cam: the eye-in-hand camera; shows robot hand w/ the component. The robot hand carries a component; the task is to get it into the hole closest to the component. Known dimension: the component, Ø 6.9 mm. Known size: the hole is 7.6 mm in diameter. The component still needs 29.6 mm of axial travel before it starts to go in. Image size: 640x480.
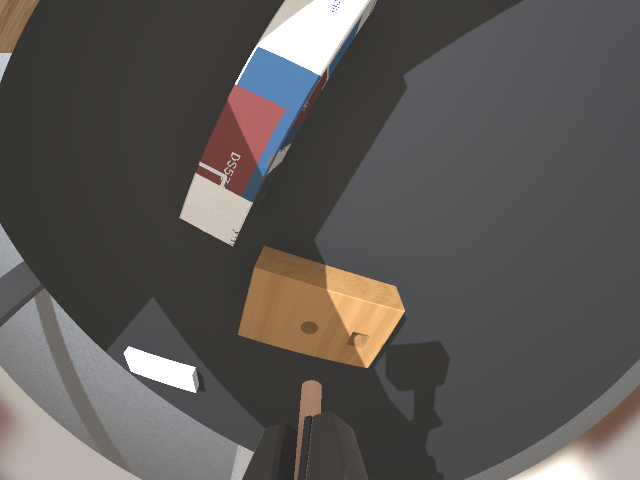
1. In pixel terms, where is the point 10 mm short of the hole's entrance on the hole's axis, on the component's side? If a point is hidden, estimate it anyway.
(308, 344)

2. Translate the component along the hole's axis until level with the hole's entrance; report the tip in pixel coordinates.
(314, 330)

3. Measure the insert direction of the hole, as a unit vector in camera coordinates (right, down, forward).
[0.02, -0.40, 0.92]

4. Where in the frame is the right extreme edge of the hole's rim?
(318, 328)

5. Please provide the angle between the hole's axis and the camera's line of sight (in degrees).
42

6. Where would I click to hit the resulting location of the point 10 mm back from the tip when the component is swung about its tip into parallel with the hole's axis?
(310, 407)

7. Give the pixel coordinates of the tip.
(311, 384)

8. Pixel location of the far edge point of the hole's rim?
(309, 334)

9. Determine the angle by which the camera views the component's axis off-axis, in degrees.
53

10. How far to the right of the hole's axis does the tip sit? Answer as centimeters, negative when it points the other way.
0.24

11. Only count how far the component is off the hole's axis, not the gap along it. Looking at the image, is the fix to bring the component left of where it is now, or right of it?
The fix is to bring it left.

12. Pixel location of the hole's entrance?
(309, 327)

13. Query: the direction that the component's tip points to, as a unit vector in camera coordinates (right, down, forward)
[0.02, -0.40, 0.92]
